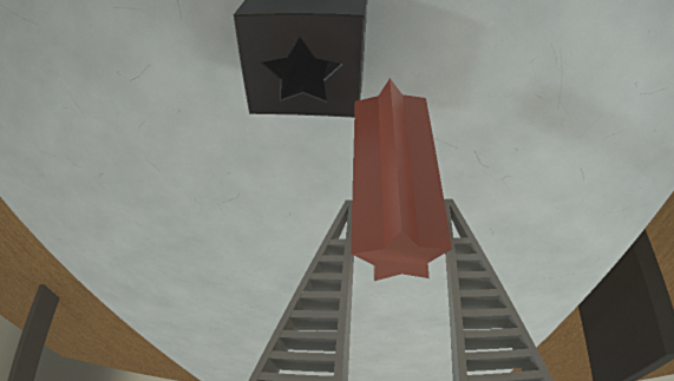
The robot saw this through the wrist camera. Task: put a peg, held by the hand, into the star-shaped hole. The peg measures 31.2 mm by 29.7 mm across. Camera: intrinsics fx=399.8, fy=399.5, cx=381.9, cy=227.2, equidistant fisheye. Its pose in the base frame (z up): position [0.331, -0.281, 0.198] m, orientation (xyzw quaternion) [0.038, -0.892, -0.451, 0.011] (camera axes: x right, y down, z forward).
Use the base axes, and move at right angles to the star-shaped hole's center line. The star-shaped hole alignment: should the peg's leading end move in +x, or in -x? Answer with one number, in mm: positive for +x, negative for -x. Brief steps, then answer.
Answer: Move right ≈ -42.7 mm, along [-0.99, 0.11, 0.00]
Move away from the camera ≈ -2.1 mm, along [0.11, 0.99, 0.00]
x: -42.7 × -0.99 + -2.1 × 0.11 = 42.0 mm
=> 42.0
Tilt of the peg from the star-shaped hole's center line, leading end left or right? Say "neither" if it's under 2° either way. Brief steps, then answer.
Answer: Leading end at (390, 108)
50 mm back along its center line: (397, 191)
If it were straight, that would be at (390, 191)
The difference has a component of 6.2 px right
At about 2.74 px/mm, that's 6.2 / 2.74 = 2.3 mm
Its back end leans asin(2.3 / 50) = 3° that way, so its leading end points left
=> Left
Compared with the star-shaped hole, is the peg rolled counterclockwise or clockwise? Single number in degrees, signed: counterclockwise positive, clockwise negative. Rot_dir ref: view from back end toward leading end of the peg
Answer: 7
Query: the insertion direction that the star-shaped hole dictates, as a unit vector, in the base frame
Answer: [0.00, 0.00, -1.00]
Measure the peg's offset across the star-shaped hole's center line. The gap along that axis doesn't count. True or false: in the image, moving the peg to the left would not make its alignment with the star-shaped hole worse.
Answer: True
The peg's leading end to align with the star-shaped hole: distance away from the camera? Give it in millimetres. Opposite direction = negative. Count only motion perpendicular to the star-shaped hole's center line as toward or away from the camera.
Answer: -2.1
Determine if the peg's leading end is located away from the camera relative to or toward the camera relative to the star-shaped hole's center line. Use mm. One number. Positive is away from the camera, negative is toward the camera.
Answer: 2.1
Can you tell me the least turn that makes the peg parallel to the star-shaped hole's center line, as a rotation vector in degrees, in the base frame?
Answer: [0, 3, 0]
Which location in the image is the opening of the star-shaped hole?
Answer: (301, 74)
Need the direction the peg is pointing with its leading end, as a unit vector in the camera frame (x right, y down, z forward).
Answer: [-0.03, -0.81, 0.59]
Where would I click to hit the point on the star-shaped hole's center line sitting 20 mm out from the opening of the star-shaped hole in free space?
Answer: (294, 98)
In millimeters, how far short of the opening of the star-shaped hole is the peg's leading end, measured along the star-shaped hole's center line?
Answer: 14.7 mm
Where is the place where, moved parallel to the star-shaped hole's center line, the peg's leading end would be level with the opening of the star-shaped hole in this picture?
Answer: (390, 90)
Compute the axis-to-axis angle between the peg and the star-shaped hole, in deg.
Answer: 3
